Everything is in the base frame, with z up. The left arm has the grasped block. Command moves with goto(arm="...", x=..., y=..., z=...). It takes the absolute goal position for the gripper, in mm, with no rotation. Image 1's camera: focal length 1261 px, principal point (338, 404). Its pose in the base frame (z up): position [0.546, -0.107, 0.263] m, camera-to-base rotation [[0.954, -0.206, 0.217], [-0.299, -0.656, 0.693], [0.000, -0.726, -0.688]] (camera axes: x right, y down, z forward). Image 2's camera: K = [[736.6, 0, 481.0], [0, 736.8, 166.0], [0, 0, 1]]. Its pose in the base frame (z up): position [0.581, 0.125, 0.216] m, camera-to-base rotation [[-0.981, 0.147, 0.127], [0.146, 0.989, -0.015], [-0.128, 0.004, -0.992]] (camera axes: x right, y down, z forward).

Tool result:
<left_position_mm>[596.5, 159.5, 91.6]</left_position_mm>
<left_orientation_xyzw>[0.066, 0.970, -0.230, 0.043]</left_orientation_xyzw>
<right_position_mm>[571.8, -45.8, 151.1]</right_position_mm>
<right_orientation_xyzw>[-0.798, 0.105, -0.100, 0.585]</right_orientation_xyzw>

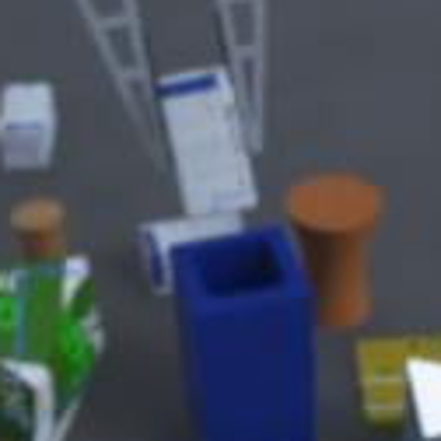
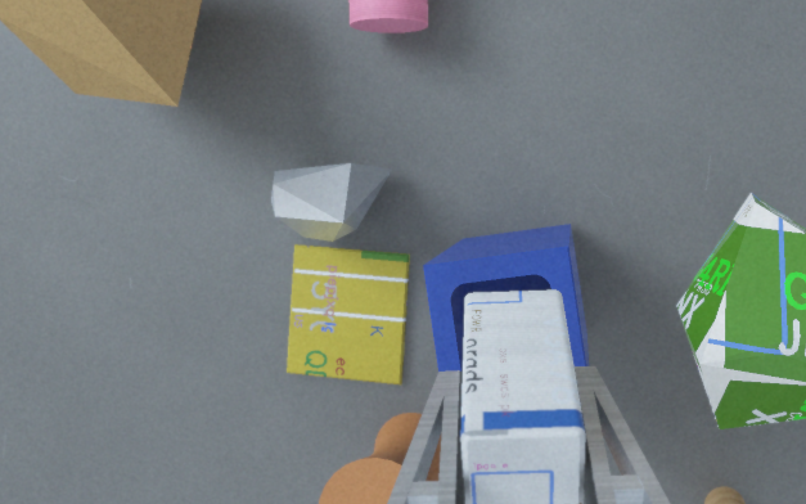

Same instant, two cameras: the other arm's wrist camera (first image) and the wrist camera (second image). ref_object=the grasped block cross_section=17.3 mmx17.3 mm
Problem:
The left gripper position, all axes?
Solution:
[596.5, 159.5, 91.6]

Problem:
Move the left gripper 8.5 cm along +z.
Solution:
goto(arm="left", x=596.5, y=159.5, z=176.6)
